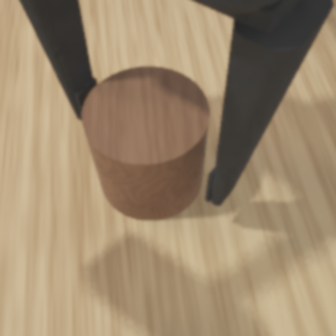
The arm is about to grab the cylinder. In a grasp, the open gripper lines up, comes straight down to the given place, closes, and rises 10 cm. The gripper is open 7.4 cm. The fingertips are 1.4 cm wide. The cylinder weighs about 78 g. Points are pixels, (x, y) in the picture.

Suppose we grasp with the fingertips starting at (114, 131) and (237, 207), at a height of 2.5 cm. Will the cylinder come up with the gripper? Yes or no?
No
